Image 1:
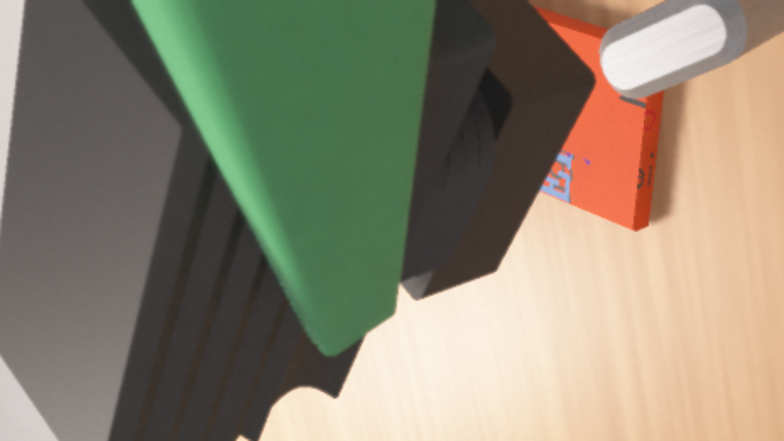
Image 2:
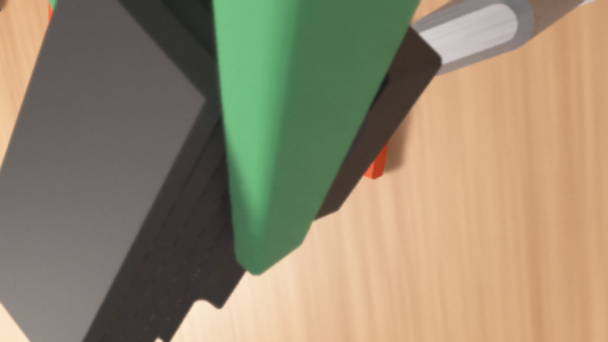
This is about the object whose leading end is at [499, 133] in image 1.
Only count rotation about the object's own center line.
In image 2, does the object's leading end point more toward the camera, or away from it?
away

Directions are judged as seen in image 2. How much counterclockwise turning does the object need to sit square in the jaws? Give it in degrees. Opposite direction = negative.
6

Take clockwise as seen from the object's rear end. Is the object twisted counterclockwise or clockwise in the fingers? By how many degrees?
clockwise, 6°

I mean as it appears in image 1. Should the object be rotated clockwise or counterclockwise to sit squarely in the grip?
counterclockwise

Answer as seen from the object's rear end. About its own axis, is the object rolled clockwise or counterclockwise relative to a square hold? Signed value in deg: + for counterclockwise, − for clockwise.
-6
